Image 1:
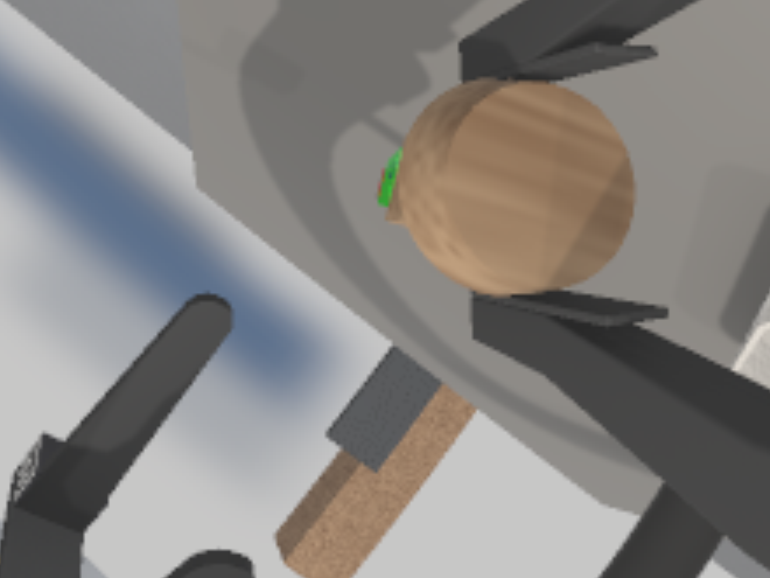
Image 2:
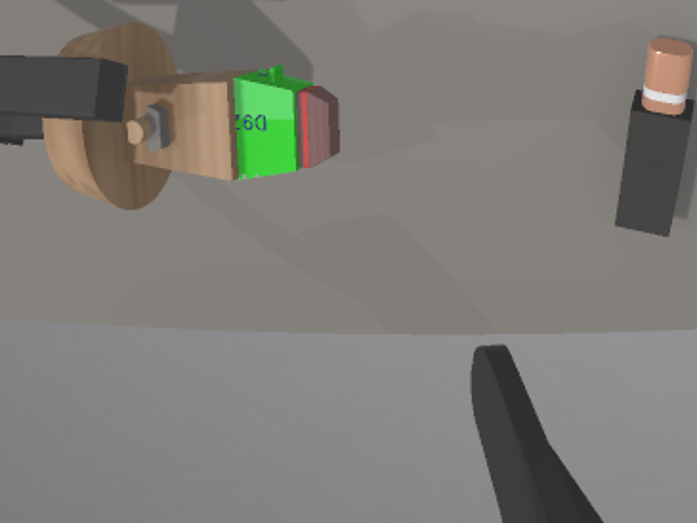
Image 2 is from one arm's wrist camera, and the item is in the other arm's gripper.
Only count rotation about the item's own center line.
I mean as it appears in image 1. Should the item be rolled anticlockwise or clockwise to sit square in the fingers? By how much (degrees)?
Anticlockwise, 17.8°
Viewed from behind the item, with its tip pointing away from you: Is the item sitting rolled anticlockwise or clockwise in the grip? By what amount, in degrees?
Clockwise, 17.8°
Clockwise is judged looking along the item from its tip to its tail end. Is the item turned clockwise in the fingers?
No
